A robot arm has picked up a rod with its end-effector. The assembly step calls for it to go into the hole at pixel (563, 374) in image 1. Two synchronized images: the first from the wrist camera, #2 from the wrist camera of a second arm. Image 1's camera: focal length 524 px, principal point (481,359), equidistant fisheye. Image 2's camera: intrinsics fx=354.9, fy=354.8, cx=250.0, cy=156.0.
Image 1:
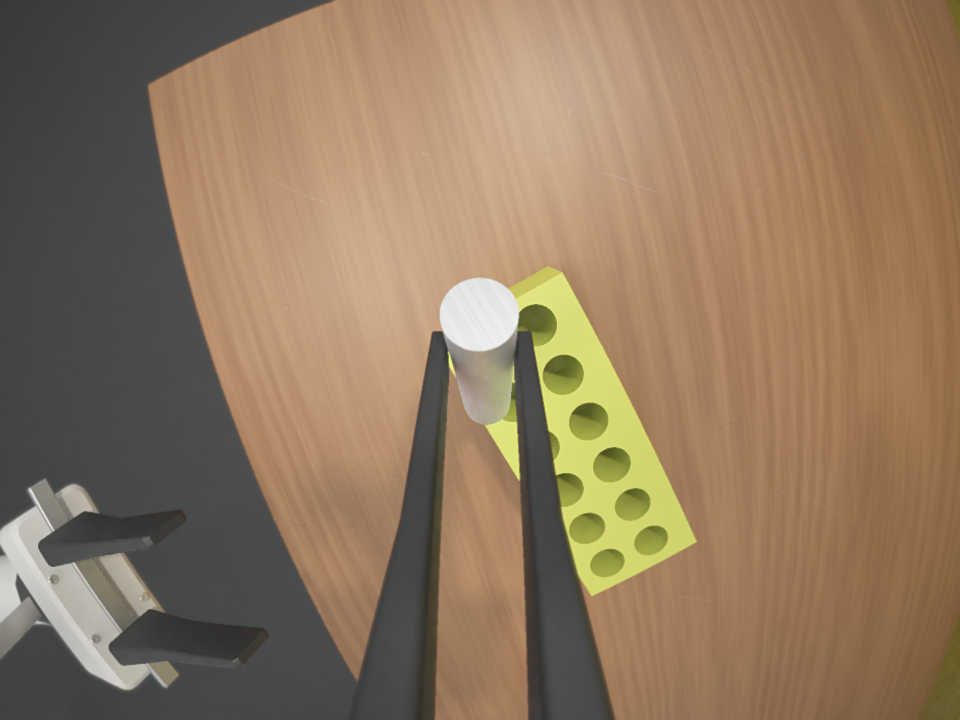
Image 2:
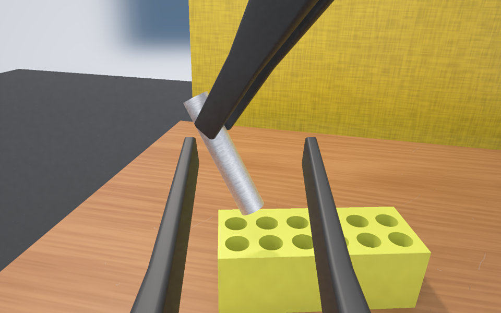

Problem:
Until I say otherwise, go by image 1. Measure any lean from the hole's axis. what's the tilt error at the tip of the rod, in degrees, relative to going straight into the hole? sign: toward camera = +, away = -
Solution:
-30°
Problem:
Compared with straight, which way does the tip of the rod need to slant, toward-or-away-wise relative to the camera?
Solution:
Toward the camera
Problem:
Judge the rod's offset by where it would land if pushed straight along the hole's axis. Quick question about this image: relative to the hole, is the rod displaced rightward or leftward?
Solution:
It's displaced leftward.
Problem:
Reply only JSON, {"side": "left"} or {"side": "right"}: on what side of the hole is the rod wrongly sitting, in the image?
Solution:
{"side": "left"}
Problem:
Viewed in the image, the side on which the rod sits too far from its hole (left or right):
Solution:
Left
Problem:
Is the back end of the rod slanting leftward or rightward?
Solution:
It slants rightward.
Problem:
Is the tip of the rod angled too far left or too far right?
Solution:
Too far left
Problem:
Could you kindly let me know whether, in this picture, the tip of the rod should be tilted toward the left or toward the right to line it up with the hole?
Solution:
The tip should be tilted toward the right.
